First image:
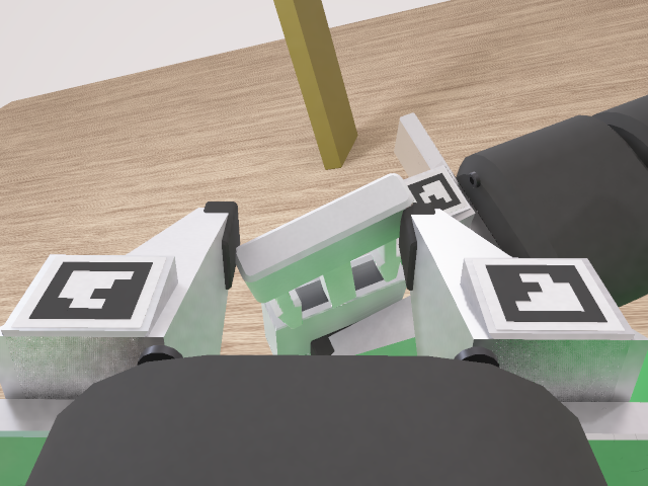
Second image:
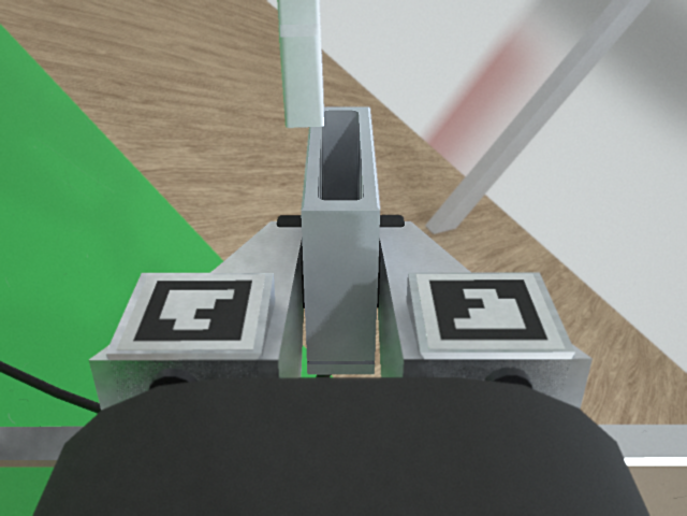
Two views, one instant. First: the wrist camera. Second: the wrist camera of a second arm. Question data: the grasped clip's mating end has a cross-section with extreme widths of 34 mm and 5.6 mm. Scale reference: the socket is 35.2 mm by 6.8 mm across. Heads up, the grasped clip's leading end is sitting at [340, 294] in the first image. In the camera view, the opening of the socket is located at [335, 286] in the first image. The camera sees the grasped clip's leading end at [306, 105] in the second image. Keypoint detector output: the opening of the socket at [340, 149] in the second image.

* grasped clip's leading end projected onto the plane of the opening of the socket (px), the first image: [338, 305]
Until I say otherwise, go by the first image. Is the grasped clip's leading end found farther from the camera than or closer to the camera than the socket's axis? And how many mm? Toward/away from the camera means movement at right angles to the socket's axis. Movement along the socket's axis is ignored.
closer, 5.6 mm
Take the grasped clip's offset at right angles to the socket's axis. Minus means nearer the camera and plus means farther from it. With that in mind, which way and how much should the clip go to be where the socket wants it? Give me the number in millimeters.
+5.6 mm
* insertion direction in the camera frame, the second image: [0.00, 0.84, 0.55]
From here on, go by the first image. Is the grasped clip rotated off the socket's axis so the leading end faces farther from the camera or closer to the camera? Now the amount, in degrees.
farther, 6°
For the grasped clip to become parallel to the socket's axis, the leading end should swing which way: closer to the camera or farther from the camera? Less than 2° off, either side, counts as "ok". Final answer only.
closer
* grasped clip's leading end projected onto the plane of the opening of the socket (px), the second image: [307, 145]
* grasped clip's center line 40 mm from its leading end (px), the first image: [324, 229]
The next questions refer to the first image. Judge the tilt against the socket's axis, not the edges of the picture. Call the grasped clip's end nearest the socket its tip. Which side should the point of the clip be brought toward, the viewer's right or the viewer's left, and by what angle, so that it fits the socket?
The viewer's left, 7°
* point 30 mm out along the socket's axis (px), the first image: [342, 230]
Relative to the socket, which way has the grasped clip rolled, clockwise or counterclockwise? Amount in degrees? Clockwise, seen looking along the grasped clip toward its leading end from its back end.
counterclockwise, 2°
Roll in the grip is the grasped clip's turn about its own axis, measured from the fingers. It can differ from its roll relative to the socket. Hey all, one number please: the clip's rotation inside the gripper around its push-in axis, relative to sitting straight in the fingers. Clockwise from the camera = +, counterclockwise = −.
-26°
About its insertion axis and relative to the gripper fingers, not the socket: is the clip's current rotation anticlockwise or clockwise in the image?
anticlockwise
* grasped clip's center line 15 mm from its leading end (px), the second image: [301, 7]
